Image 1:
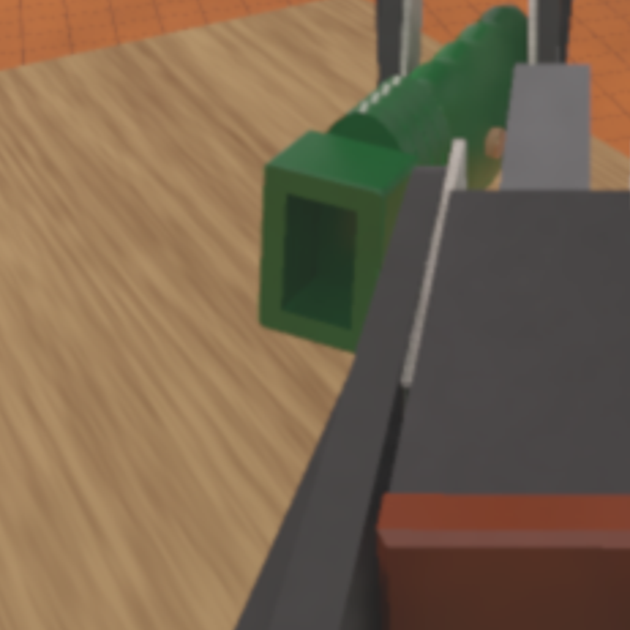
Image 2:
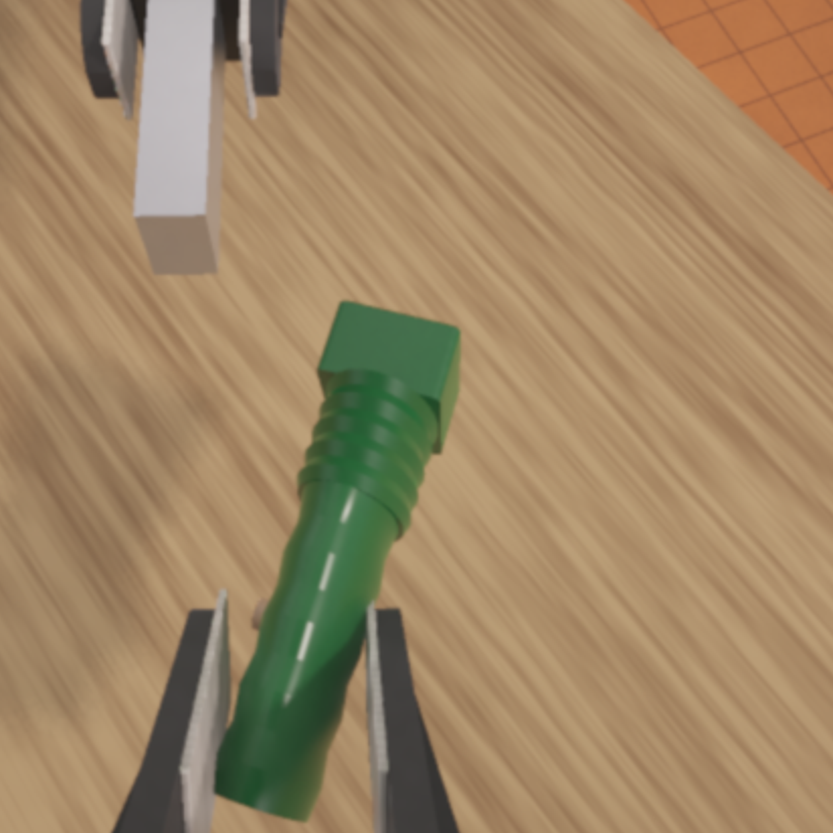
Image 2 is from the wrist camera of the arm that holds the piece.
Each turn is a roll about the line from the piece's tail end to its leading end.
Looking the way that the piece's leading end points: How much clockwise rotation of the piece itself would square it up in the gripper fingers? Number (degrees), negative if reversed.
6
